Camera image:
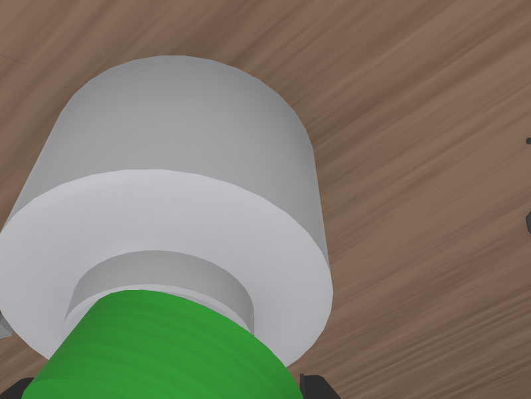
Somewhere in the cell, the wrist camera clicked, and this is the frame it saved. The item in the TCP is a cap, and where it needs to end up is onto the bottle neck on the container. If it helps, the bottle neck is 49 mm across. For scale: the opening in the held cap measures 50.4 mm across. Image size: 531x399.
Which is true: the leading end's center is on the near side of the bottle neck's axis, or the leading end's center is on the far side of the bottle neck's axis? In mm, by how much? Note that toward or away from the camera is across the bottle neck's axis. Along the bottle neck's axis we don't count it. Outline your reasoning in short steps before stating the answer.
Leading end at (191, 376), bottle neck at (158, 351)
Gap along the axis ≈ 15.8 mm
Pushed straight on, it lands at (197, 319)
Its miss has a component of 36.2 px to the near side
Scale that way ≈ 2.48 px/mm
Offset = 36.2 / 2.48 = 14.6 mm
So: Near side, 14.6 mm
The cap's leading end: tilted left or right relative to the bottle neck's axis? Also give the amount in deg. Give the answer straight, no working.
Right, 22°
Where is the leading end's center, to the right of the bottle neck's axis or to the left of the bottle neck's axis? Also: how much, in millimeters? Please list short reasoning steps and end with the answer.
Leading end at (191, 376), bottle neck at (158, 351)
Gap along the axis ≈ 15.8 mm
Pushed straight on, it lands at (197, 319)
Its miss has a component of 34.2 px right
Scale that way ≈ 4.06 px/mm
Offset = 34.2 / 4.06 = 8.4 mm
So: Right, 8.4 mm
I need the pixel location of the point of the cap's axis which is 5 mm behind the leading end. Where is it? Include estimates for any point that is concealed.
(180, 396)
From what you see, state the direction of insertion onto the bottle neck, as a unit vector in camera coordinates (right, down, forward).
[-0.02, -0.64, 0.77]
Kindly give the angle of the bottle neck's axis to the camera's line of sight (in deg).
55°
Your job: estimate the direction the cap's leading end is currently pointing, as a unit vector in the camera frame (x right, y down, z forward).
[0.36, -0.59, 0.72]
